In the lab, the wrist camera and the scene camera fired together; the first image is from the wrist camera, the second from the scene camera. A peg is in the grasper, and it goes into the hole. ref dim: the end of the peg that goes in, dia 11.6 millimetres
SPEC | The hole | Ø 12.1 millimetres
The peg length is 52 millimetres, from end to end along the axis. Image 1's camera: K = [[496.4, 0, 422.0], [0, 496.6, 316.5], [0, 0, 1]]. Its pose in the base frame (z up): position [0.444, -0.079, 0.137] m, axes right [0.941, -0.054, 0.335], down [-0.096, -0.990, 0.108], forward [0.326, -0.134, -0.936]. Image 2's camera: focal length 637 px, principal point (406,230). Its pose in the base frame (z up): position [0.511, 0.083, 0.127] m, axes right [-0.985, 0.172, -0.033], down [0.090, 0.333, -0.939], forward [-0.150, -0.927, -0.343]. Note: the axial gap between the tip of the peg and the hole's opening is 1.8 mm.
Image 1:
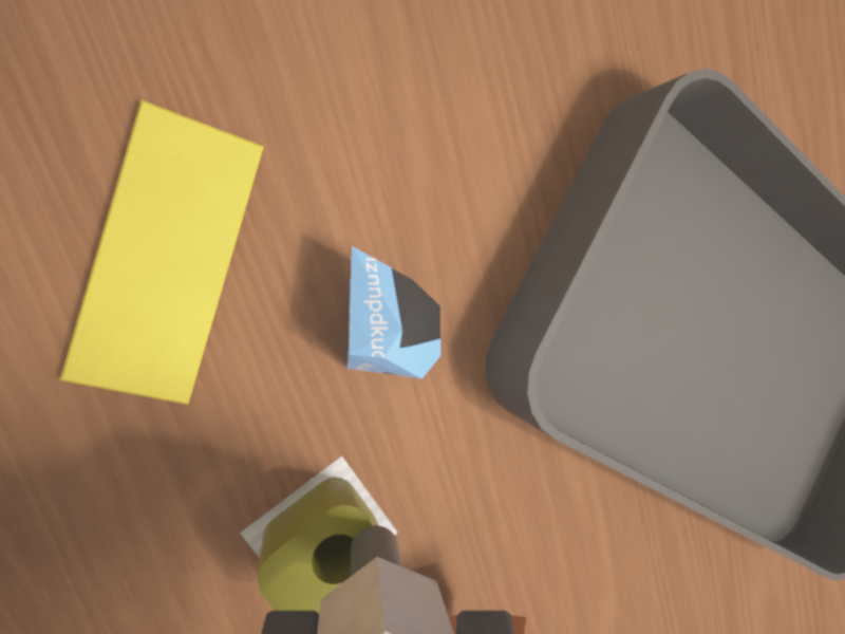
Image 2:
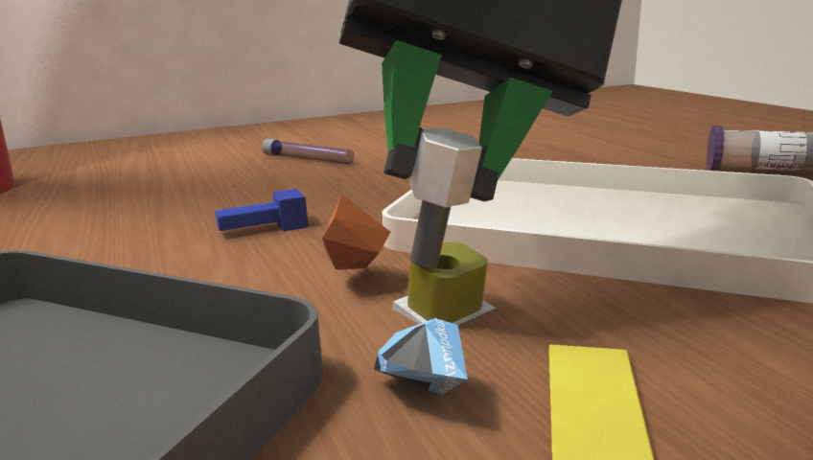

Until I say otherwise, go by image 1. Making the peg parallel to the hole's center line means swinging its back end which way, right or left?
right
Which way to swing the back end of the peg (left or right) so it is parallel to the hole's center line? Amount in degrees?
right, 7°
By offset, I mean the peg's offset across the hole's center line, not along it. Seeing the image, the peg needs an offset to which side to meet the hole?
The left
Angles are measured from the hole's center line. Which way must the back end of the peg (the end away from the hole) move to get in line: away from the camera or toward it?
Away from the camera
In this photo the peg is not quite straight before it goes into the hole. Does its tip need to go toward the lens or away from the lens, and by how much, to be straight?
Toward the lens, 2°
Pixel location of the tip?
(374,549)
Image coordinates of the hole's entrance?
(337,559)
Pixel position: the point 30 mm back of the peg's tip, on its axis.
(382,623)
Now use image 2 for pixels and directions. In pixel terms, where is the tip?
(424,260)
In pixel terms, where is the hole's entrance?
(444,262)
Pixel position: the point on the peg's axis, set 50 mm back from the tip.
(449,144)
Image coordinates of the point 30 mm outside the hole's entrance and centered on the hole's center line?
(451,194)
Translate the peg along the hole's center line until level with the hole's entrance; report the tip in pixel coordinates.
(423,264)
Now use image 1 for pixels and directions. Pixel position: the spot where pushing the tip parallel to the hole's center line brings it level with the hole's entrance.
(373,545)
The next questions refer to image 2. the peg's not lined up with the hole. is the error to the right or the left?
to the left
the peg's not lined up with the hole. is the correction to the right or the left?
to the right
